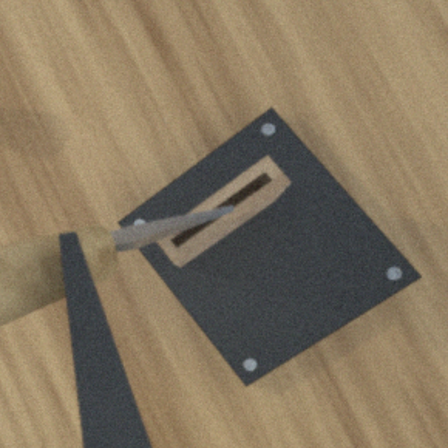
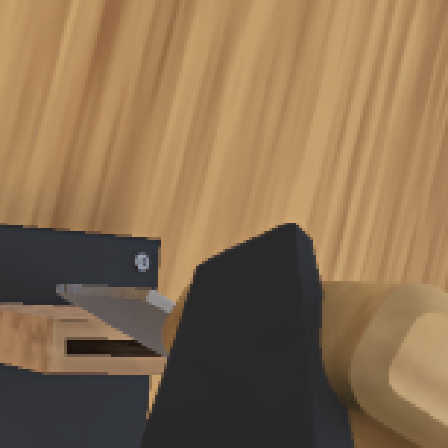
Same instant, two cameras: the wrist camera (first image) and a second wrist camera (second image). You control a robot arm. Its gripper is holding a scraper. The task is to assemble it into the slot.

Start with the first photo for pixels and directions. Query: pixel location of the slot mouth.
(220, 210)
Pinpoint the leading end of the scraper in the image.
(188, 215)
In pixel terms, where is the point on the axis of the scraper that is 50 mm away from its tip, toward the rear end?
(110, 242)
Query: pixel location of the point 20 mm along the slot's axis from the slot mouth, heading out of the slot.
(221, 203)
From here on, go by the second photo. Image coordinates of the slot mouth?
(139, 348)
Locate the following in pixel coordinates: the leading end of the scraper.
(120, 328)
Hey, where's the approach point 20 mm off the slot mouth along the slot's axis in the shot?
(206, 360)
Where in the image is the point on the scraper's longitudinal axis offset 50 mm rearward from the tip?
(201, 345)
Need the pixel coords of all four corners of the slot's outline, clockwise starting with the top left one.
(66, 337), (208, 342), (207, 358), (65, 355)
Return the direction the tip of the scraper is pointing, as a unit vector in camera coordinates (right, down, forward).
[-0.33, -0.07, 0.94]
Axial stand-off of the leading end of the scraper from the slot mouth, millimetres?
4.7 mm
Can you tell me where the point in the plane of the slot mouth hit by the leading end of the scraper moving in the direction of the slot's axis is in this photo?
(105, 326)
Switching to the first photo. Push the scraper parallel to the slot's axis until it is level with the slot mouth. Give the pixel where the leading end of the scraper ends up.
(188, 217)
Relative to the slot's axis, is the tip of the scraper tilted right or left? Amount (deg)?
Right, 17°
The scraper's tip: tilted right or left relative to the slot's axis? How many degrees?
Right, 17°
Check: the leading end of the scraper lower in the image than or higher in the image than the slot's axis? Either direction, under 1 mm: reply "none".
Lower
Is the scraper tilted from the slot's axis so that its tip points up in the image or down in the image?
Up
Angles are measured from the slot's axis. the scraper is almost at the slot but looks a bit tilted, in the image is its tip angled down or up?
its tip is angled up.
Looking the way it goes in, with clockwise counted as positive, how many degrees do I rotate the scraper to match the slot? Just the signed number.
-27
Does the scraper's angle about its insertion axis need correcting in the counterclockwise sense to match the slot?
Yes.
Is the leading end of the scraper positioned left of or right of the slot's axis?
Left
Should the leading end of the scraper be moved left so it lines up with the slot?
No
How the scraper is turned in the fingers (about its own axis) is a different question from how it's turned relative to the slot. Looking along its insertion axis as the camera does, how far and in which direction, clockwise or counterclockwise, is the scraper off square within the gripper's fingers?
It's 3° counterclockwise off square in the fingers.
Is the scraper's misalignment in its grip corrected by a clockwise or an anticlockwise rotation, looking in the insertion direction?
Clockwise
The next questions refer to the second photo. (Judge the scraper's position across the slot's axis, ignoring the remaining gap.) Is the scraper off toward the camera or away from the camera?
toward the camera
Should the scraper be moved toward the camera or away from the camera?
away from the camera
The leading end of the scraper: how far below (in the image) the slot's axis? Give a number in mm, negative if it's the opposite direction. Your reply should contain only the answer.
-2.8
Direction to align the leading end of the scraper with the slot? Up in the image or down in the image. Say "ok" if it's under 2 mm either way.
Down
